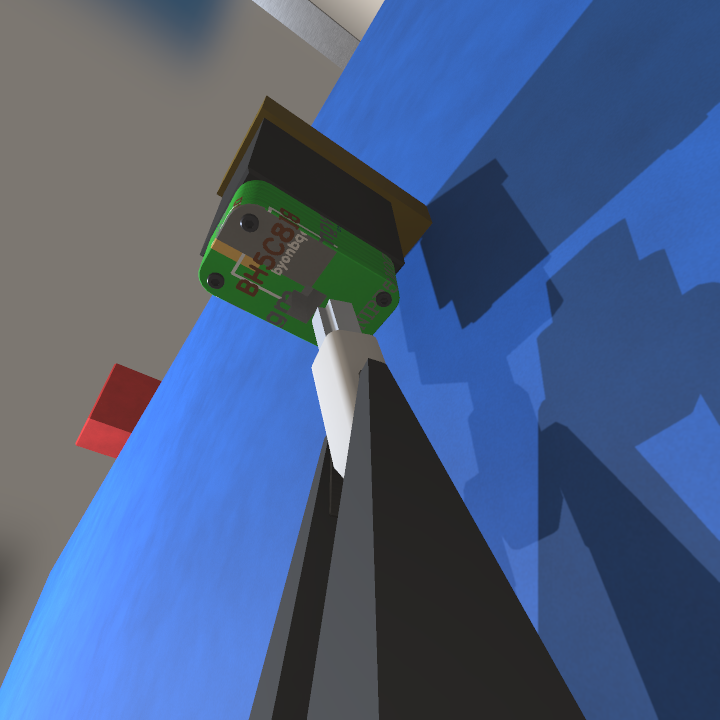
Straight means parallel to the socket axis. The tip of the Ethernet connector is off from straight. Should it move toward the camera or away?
away
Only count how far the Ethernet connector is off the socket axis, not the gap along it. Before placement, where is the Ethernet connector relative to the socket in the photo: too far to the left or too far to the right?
It's too far to the right.
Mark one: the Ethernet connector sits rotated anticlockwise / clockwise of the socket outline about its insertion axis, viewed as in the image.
anticlockwise
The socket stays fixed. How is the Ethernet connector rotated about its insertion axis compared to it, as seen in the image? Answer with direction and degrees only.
counterclockwise 12.1 degrees
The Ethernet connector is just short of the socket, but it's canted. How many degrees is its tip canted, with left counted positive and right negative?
+10.6°
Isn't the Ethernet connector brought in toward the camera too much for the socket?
Yes
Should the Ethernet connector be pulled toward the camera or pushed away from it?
pushed
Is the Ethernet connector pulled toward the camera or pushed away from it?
pulled
